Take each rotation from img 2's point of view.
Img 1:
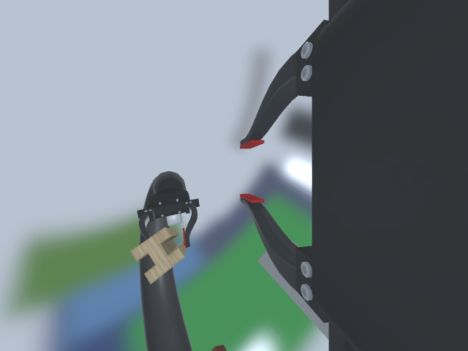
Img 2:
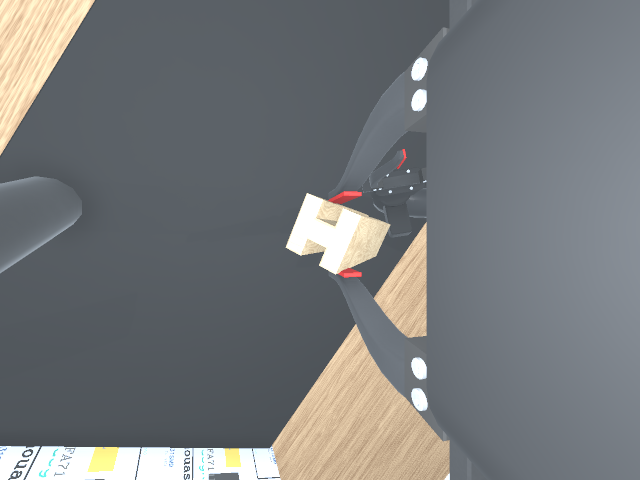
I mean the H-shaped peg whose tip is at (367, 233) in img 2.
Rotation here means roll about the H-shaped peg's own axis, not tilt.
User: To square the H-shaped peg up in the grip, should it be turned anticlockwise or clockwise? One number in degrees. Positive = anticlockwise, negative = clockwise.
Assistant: 24
